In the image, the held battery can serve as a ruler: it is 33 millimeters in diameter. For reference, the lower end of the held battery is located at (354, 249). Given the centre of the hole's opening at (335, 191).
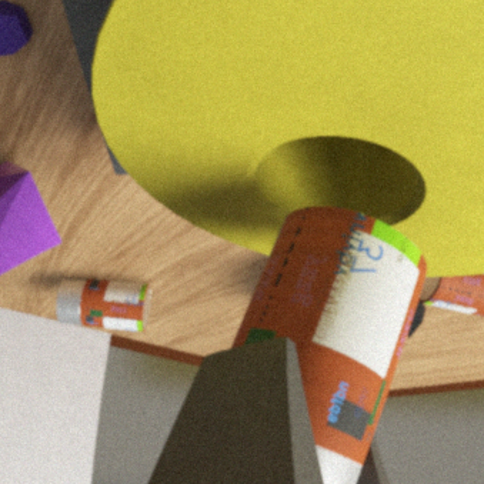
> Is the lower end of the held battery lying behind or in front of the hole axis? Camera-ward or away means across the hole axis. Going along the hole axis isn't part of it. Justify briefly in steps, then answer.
Tip at (354, 249), hole at (335, 191)
Gap along the axis ≈ 10.7 mm
Pushed straight in, it lands at (356, 207)
Its miss has a component of 14.8 px away from the viewer
Scale that way ≈ 2.34 px/mm
Offset = 14.8 / 2.34 = 6.3 mm
Answer: Behind
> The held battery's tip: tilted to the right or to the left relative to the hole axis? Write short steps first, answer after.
Tip at (354, 249)
30 mm back along its center line: (307, 375)
If it were straight, that would be at (347, 383)
The difference has a component of 40.3 px to the left
At about 4.95 px/mm, that's 40.3 / 4.95 = 8.1 mm
Its rear end leans asin(8.1 / 30) = 16° that way, so its tip points to the right
Answer: Right
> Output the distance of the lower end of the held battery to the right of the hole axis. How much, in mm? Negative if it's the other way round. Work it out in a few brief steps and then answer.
Tip at (354, 249), hole at (335, 191)
Gap along the axis ≈ 10.7 mm
Pushed straight in, it lands at (356, 207)
Its miss has a component of 21.6 px to the right
Scale that way ≈ 4.54 px/mm
Offset = 21.6 / 4.54 = 4.8 mm
Answer: +4.8
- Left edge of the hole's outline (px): (255, 188)
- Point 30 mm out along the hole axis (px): (327, 322)
